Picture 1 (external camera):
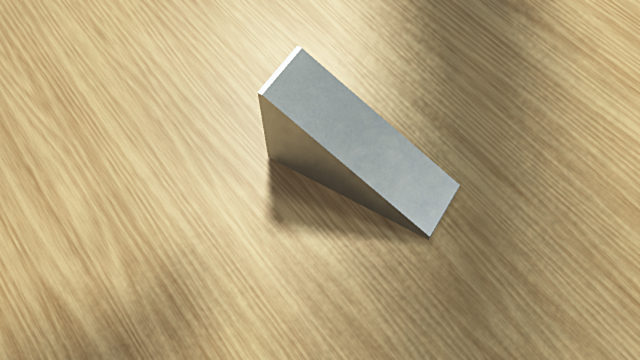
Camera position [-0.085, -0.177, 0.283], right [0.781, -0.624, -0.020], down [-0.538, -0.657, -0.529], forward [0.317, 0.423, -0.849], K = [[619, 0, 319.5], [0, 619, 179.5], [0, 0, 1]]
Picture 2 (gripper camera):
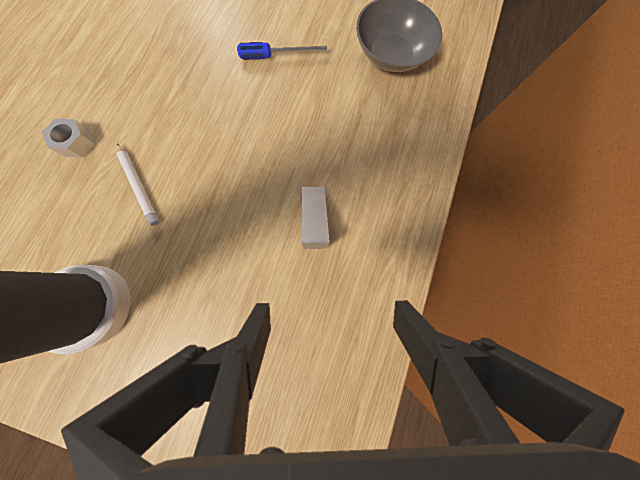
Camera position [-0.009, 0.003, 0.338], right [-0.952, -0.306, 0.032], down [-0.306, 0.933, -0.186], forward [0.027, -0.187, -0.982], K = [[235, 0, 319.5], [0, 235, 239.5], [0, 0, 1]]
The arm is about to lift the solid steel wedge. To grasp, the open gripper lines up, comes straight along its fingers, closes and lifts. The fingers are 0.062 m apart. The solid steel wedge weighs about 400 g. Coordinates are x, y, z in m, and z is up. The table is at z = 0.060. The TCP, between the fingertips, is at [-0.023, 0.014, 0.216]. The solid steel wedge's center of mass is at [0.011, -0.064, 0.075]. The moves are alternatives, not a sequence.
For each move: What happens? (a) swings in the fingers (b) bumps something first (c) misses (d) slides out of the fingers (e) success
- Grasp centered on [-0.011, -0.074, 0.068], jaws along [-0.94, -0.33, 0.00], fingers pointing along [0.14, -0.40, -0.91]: b
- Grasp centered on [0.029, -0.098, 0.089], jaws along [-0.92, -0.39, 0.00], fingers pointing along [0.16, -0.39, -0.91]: c
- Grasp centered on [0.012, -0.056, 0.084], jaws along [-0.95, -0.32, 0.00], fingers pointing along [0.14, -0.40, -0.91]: e
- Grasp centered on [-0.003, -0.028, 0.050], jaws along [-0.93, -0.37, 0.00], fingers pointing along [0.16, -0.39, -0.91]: b
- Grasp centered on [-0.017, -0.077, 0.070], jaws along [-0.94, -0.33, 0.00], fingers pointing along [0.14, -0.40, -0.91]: b
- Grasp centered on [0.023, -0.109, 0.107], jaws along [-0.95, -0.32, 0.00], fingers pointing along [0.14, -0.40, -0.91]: c
